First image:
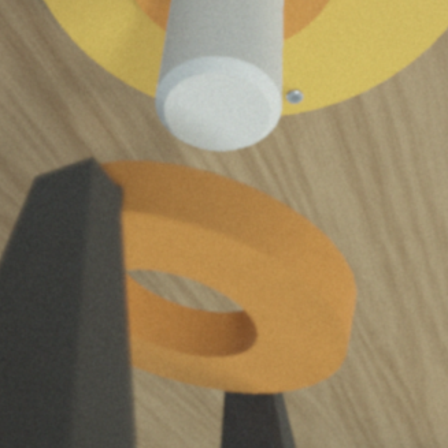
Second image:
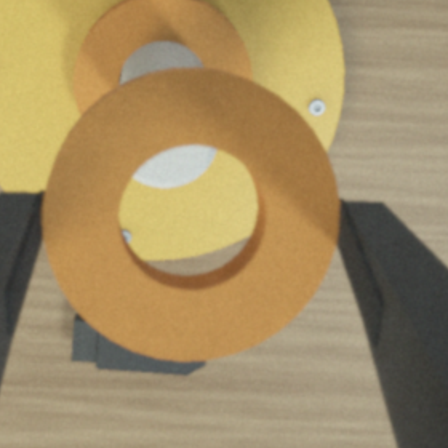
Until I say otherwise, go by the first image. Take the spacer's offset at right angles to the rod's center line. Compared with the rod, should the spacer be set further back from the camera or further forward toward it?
Further back
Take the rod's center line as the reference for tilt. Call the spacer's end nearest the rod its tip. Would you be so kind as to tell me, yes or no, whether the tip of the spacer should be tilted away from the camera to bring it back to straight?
Yes
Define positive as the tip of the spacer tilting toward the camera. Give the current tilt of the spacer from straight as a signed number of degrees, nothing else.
2
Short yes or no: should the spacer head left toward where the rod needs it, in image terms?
No
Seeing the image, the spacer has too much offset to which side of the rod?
The left
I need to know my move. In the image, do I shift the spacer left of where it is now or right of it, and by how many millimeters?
Right of it, 2.0 mm
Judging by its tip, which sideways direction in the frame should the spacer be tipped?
Left
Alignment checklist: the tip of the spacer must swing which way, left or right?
left
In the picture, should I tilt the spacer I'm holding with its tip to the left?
Yes
